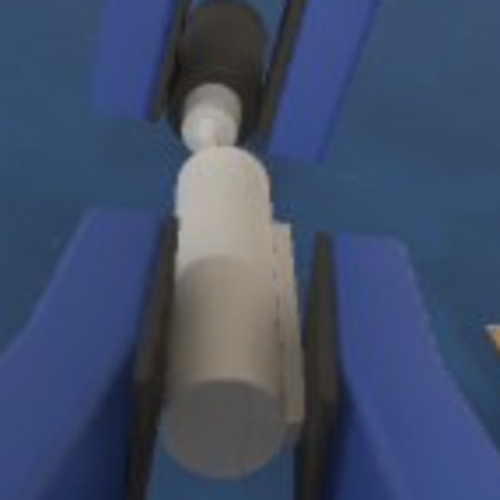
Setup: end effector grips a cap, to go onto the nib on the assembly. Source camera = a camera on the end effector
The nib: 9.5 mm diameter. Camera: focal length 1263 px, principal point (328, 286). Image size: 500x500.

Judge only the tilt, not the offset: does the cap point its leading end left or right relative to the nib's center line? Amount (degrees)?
Left, 3°
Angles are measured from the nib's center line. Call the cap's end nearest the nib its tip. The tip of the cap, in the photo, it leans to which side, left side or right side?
left
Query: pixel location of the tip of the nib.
(207, 147)
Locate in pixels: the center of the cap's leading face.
(223, 186)
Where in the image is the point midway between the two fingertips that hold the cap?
(238, 304)
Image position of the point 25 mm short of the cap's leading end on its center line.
(223, 274)
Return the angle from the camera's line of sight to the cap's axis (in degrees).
27°
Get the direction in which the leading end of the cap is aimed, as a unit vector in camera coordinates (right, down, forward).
[-0.07, -0.52, 0.85]
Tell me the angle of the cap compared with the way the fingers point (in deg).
4°
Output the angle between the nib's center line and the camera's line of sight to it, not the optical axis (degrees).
25°
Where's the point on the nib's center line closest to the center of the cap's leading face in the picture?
(201, 182)
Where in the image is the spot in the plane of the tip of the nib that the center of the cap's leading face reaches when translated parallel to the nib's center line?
(227, 151)
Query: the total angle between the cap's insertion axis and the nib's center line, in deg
3°
